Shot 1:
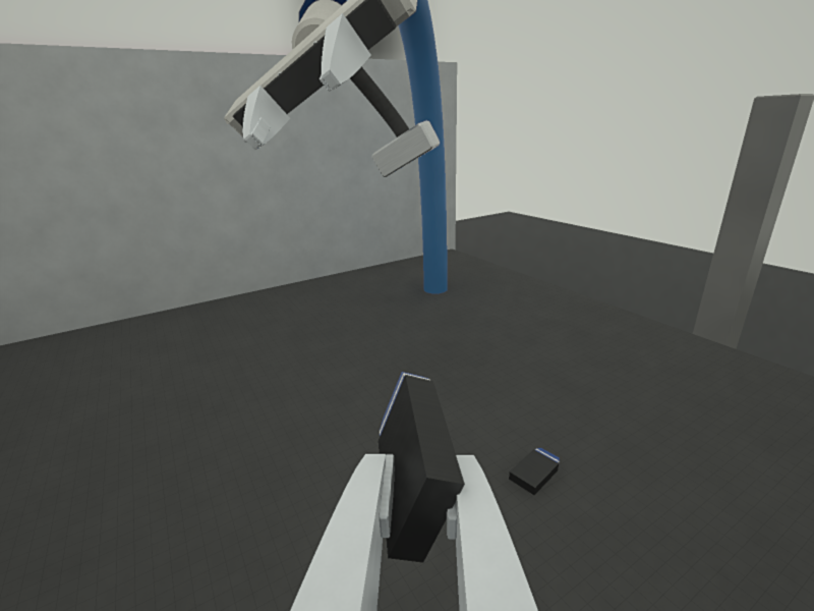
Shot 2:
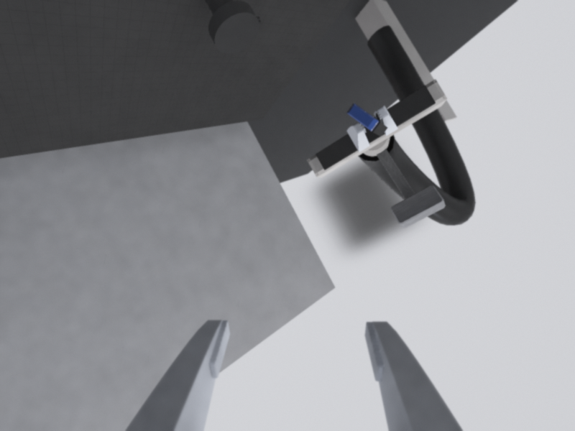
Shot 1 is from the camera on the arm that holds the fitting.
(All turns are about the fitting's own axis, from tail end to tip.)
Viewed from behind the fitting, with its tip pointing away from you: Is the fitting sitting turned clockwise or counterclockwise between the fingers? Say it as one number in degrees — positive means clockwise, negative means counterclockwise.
22
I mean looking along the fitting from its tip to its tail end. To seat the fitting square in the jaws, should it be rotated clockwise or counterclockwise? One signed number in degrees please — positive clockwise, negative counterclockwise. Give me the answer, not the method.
22
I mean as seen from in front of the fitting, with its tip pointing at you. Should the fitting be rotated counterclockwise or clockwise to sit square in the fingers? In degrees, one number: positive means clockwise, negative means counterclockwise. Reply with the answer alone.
22
